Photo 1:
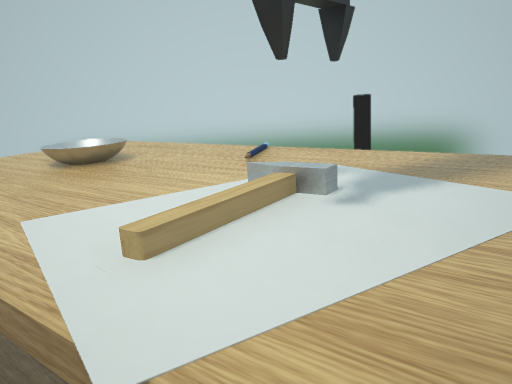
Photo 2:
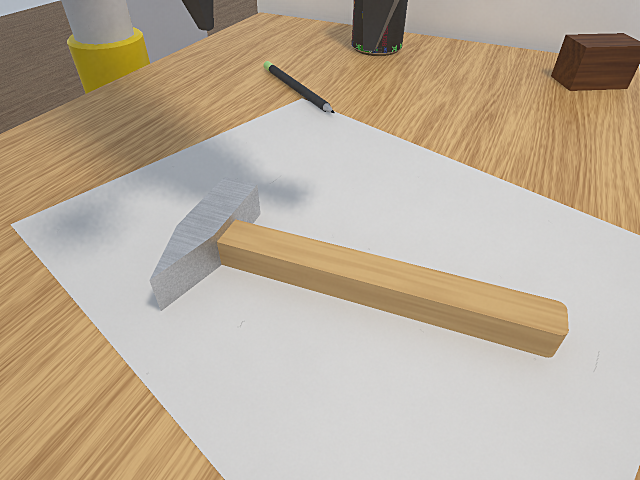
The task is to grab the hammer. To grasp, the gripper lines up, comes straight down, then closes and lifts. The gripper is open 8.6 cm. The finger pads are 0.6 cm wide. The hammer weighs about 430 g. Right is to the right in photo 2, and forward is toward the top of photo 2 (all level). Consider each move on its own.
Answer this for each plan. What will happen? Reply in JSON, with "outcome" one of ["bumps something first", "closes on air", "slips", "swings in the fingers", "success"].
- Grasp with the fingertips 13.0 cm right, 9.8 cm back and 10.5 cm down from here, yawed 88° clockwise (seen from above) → {"outcome": "swings in the fingers"}
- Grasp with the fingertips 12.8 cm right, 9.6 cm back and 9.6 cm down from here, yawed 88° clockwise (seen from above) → {"outcome": "closes on air"}
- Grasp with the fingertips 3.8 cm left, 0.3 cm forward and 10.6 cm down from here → {"outcome": "success"}
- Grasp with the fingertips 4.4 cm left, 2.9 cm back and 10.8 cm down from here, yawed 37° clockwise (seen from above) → {"outcome": "swings in the fingers"}
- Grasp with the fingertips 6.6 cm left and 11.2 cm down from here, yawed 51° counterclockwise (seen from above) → {"outcome": "slips"}
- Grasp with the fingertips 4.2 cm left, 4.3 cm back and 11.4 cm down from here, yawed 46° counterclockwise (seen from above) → {"outcome": "slips"}
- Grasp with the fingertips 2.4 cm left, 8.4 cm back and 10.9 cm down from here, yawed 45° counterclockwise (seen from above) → {"outcome": "bumps something first"}
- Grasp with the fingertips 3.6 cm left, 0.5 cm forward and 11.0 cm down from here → {"outcome": "success"}
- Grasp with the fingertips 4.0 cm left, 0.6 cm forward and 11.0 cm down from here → {"outcome": "success"}
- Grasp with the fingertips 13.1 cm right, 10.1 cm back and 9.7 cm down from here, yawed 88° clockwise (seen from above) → {"outcome": "closes on air"}
